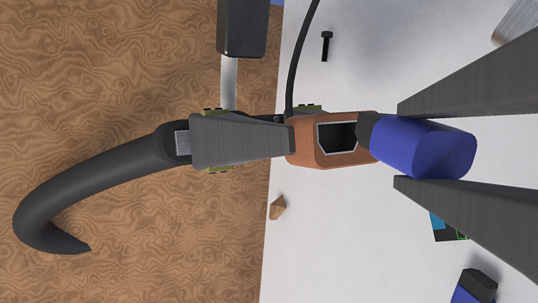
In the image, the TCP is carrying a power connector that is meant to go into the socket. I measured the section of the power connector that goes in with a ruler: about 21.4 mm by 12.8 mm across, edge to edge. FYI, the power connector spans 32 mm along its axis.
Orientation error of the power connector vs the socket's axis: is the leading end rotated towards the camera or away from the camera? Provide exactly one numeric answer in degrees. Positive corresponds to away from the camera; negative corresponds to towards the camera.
4
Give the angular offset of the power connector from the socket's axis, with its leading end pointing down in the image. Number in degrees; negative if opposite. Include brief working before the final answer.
Leading end at (378, 129)
30 mm back along its center line: (439, 153)
If it were straight, that would be at (447, 128)
The difference has a component of 25.8 px down in the image
At about 3.29 px/mm, that's 25.8 / 3.29 = 7.8 mm
Its rear end leans asin(7.8 / 30) = 15° that way, so its leading end points up in the image
Final answer: -15
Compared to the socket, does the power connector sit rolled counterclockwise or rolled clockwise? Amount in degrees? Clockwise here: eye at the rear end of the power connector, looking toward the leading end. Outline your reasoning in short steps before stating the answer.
Across its leading end, its midline runs from (375, 145) to (382, 113)
Matched to the socket, that would run from (376, 145) to (380, 113)
So it's rolled about 6° clockwise
Final answer: clockwise, 6°
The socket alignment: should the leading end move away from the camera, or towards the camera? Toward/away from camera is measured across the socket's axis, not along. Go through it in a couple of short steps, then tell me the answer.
Leading end at (378, 129), socket at (338, 137)
Gap along the axis ≈ 27.8 mm
Pushed straight in, it lands at (335, 130)
Its miss has a component of 3.1 px towards the camera
Scale that way ≈ 1.83 px/mm
Offset = 3.1 / 1.83 = 1.7 mm
Final answer: away
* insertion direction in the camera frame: [-0.41, -0.04, 0.91]
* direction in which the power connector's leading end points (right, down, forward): [-0.34, -0.30, 0.89]
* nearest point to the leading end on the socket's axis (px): (381, 137)
